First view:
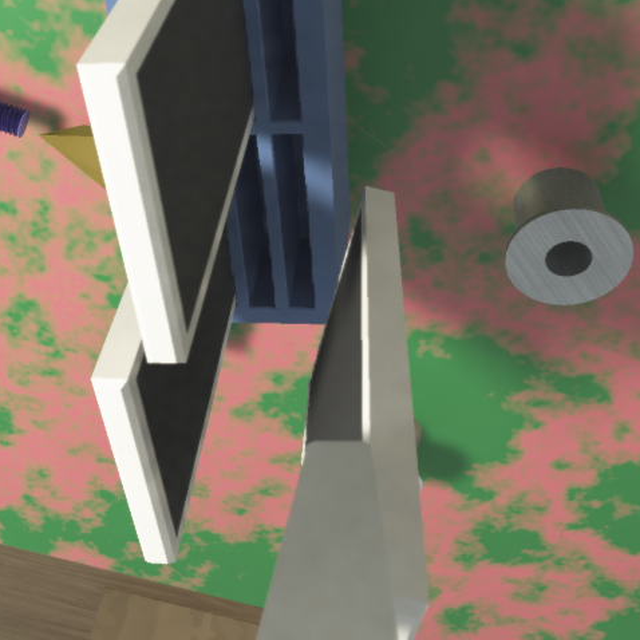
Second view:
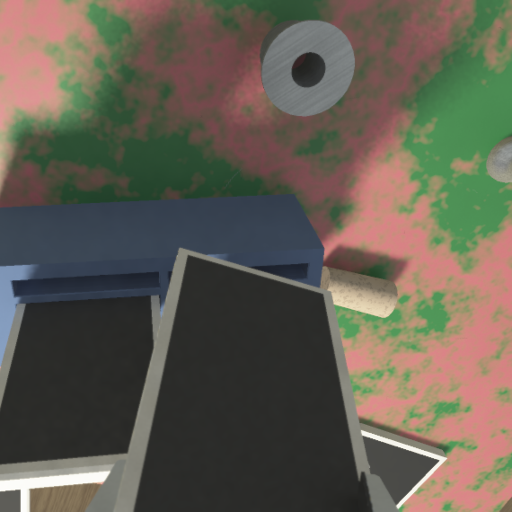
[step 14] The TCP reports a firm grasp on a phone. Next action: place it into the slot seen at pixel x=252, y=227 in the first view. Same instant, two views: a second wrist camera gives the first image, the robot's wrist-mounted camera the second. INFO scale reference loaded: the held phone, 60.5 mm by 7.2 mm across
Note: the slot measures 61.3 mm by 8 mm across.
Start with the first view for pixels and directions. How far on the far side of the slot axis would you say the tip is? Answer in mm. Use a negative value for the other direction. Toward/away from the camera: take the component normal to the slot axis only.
-4.8
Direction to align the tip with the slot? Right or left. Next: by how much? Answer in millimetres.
28.4 mm left
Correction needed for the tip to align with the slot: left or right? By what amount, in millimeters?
28.4 mm left
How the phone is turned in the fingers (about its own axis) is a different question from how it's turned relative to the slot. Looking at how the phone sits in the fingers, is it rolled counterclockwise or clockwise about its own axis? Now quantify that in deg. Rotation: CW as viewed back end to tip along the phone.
16° clockwise
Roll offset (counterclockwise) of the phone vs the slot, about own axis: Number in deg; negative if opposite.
-16
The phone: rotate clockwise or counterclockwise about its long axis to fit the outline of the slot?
counterclockwise
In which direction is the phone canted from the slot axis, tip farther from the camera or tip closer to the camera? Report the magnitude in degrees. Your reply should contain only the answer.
11° farther
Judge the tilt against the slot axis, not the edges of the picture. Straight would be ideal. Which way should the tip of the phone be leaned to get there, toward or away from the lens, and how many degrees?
Toward the lens, 11°
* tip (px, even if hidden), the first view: (348, 290)
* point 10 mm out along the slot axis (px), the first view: (247, 249)
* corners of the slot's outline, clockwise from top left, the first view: (226, 135), (256, 135), (275, 307), (249, 307)
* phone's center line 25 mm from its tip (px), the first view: (347, 345)
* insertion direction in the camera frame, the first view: [0.11, -0.61, 0.78]
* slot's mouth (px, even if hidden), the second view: (238, 298)
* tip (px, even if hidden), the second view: (253, 275)
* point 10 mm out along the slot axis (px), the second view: (241, 311)
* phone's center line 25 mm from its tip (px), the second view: (252, 311)
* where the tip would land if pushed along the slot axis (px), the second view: (241, 242)
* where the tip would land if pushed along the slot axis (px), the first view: (353, 230)
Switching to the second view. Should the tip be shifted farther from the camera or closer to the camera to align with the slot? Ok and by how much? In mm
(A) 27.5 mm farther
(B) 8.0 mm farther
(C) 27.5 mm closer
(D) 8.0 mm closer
A
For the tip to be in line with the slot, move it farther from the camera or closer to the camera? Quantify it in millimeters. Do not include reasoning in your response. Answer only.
27.5 mm farther
